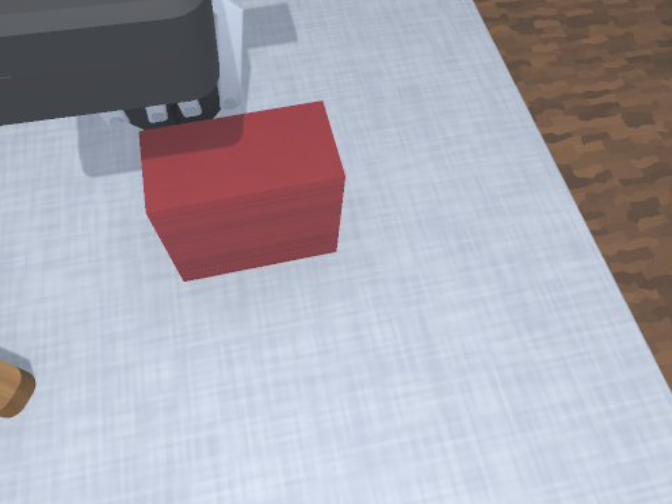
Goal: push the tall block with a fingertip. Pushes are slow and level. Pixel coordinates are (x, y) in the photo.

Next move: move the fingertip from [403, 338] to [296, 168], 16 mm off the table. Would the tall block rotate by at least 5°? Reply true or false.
true
